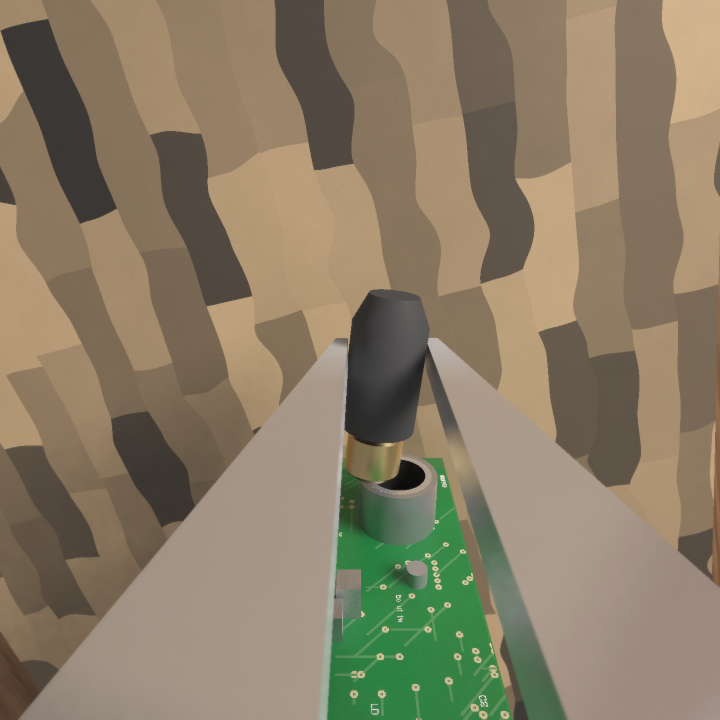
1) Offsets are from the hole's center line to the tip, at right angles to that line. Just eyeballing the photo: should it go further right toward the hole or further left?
It should go further right.

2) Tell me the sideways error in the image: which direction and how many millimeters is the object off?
Left, 7.3 mm

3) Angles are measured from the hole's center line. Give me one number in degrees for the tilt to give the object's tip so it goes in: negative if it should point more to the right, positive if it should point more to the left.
-6°

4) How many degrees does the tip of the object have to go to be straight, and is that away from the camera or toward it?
3°, away from the camera

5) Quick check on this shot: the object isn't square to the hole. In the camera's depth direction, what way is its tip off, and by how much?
Toward the camera, 3°

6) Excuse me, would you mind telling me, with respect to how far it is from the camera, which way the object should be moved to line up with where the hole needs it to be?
Farther from the camera
